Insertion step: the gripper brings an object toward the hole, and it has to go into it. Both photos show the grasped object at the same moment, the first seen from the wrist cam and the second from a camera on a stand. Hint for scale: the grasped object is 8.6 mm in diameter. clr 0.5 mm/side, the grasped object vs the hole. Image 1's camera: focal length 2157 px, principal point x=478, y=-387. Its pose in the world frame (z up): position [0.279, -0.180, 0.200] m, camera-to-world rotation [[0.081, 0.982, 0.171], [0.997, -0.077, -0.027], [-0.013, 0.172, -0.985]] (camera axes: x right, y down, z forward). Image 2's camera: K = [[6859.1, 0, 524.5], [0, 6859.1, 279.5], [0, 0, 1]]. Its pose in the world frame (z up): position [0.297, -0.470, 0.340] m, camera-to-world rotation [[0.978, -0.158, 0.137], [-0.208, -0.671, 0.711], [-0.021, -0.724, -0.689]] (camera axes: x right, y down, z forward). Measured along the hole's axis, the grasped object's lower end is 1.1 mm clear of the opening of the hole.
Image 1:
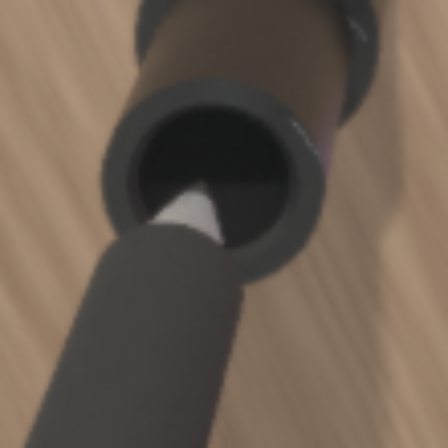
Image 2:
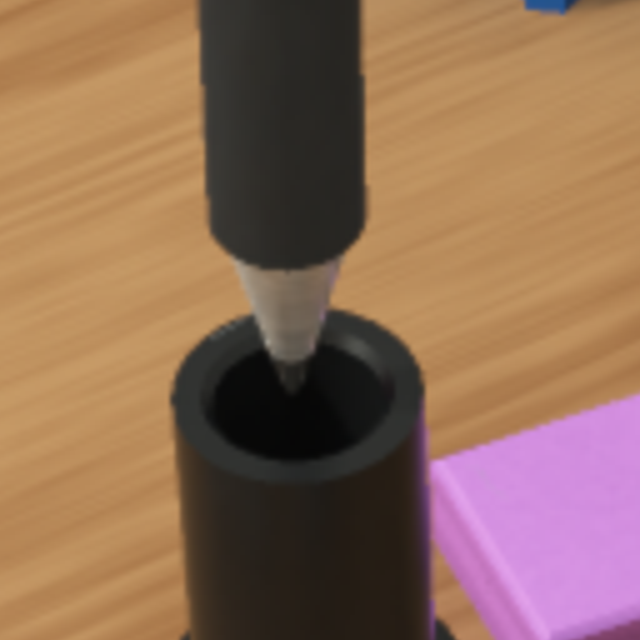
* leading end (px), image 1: x=200, y=188
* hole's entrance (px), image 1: x=212, y=184
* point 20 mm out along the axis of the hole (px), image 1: x=162, y=348
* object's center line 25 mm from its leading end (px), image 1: x=128, y=413
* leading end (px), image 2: x=292, y=387
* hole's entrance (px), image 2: x=297, y=393
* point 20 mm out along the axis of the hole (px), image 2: x=281, y=125
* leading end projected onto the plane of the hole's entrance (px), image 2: x=293, y=401
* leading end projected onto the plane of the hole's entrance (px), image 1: x=203, y=180
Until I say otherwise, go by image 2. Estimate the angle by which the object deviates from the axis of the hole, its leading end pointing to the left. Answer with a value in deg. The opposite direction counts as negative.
1
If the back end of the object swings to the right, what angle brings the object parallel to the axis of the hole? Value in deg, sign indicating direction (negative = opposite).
-1
